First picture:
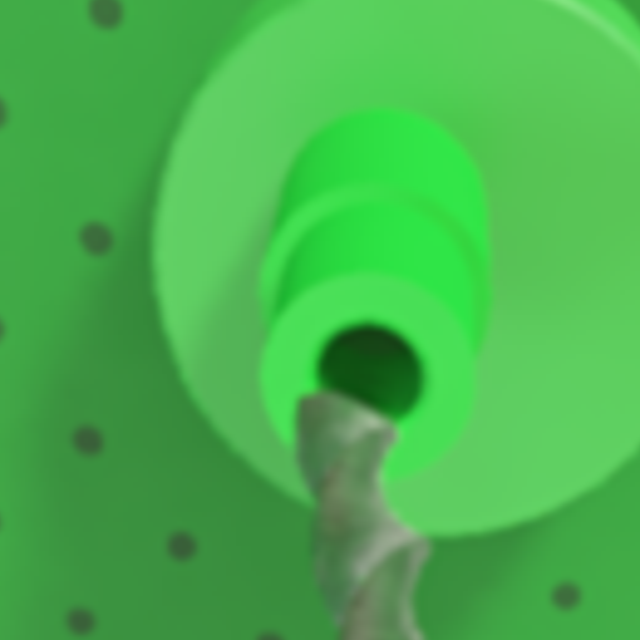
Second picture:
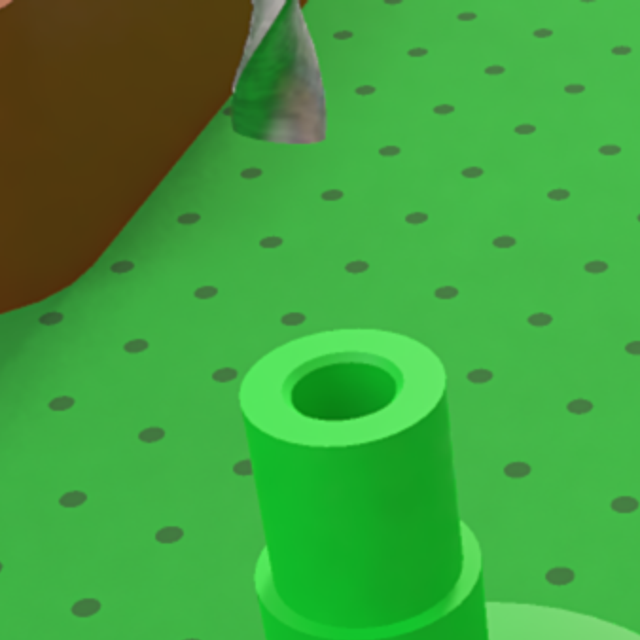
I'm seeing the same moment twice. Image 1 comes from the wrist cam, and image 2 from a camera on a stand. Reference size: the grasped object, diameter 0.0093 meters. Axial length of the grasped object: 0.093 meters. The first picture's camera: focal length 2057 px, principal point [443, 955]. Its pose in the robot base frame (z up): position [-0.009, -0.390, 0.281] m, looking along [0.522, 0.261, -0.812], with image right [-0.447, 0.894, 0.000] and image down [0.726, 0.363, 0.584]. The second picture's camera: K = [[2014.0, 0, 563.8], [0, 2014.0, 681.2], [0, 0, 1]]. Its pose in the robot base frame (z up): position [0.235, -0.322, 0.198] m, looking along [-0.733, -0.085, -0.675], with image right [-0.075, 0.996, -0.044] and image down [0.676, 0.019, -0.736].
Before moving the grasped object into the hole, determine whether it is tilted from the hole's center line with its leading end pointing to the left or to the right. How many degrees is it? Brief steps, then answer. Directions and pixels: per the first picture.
Leading end at [342, 422]
30 mm back along its center line: [373, 565]
If it were straight, that would be at [327, 567]
The difference has a component of 45.8 px to the right
At about 13.04 px/mm, that's 45.8 / 13.04 = 3.5 mm
Its rear end leans asin(3.5 / 30) = 7° that way, so its leading end points to the left
Answer: 7 deg left
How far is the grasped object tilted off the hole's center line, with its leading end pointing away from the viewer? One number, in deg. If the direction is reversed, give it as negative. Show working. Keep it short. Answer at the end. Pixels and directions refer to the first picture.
If it were straight, the grasped object would be seen about 21° from end-on
It's seen about 21° from end-on
Its rear end leans 21 - 21 = 0°
Answer: 0
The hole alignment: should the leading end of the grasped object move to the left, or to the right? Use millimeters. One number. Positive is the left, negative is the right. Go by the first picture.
-2.1
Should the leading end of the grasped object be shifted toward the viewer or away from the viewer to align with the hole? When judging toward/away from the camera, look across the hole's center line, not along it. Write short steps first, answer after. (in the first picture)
The first picture: leading end at [342, 422], hole at [369, 381]
The second picture: leading end at [279, 133], hole at [342, 385]
Let g be the gap along the axis, d the offset away from the first picture's camera, and s the offset to the right in the first picture
s ≈ -2.1 mm
In the first picture it looks 3.7 mm out along the axis: 0.35 g + 0.94 d + 0.01 s = 3.7
In the second picture it looks 24.9 mm out along the axis: 0.83 g - 0.55 d + 0.06 s = 24.9
Solving: g = 26.3 mm, d = -5.8 mm
Answer: Away
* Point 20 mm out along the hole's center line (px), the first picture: [362, 458]
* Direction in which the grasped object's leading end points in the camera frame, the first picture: [-0.12, -0.58, 0.81]
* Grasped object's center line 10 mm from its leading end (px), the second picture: [276, 34]
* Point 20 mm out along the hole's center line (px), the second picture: [318, 215]
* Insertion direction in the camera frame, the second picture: [0.04, 0.74, 0.68]
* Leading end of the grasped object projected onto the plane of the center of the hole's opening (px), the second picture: [313, 360]
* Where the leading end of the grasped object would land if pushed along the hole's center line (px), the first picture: [353, 323]
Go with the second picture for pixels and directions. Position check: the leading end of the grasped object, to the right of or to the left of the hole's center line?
Left
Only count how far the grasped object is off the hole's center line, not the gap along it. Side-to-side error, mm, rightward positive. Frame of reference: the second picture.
-2.7 mm
